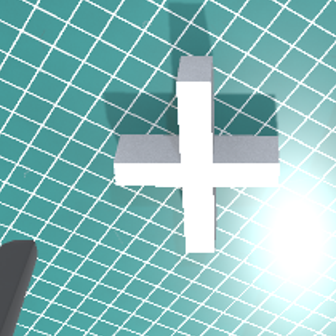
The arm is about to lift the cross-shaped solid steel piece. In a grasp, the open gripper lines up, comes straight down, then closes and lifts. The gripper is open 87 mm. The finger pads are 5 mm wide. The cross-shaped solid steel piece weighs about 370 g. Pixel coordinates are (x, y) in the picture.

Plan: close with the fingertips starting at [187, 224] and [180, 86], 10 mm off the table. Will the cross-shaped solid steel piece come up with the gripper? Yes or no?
No
